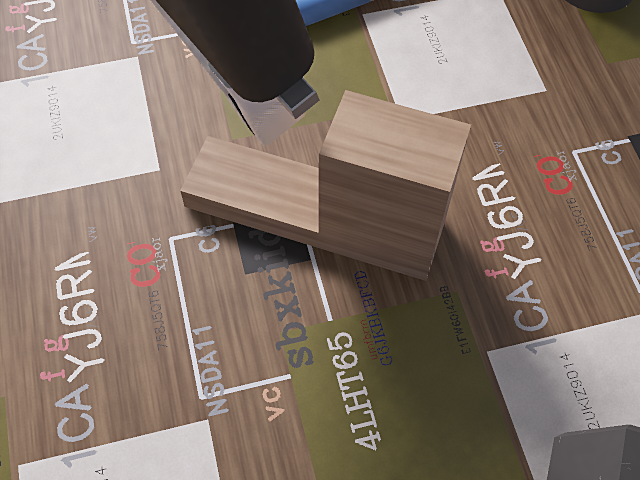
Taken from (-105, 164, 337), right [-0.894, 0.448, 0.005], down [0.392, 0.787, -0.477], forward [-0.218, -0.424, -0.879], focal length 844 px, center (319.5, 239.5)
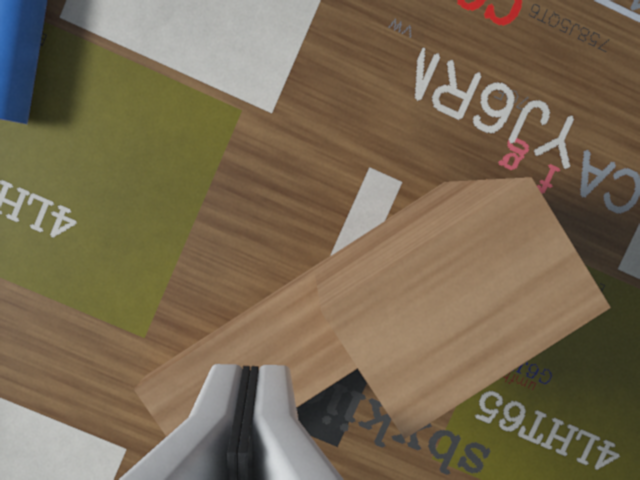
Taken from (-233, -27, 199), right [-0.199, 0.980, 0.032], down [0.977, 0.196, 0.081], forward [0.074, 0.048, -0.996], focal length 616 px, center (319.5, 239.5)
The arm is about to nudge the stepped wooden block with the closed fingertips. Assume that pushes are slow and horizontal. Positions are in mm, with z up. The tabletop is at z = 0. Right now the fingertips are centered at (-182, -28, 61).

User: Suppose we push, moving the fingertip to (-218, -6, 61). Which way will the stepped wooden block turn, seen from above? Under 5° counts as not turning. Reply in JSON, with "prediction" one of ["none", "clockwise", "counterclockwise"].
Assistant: {"prediction": "clockwise"}

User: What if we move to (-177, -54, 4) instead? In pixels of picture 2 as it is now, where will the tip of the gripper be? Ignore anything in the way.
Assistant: (182, 343)

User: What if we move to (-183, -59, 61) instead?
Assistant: (115, 376)

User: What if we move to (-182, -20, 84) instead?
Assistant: (284, 454)
